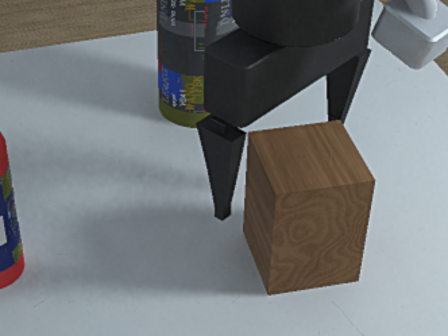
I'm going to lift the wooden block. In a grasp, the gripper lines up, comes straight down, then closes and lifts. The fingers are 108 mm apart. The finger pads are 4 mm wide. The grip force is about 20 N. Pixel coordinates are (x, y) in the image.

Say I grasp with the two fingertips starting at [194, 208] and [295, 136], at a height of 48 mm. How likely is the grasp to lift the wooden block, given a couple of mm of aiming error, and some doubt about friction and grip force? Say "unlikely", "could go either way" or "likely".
unlikely
